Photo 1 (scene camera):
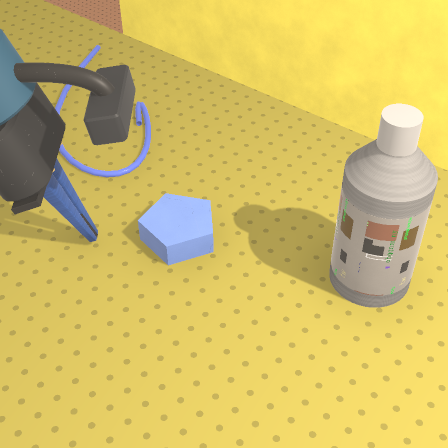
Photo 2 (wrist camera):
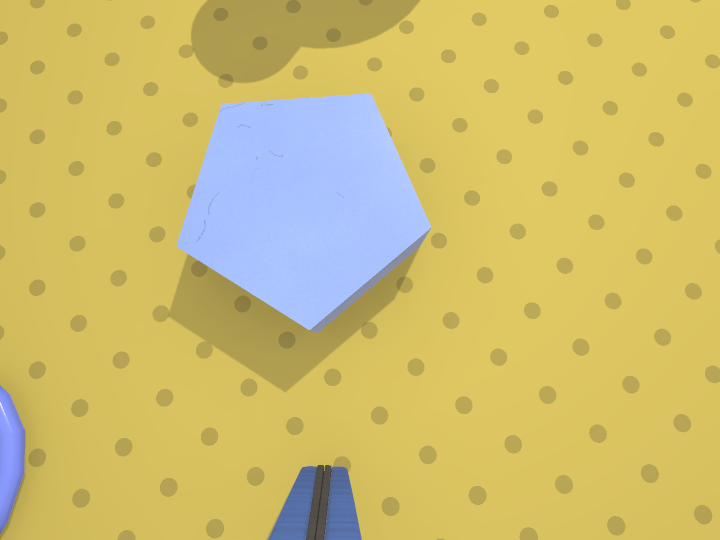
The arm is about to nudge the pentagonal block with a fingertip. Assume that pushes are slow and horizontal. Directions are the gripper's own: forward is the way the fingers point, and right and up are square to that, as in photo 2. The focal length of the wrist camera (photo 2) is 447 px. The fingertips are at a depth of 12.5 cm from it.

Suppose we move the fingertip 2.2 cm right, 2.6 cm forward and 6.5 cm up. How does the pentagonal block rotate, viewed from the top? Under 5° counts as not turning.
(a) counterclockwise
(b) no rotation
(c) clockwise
a
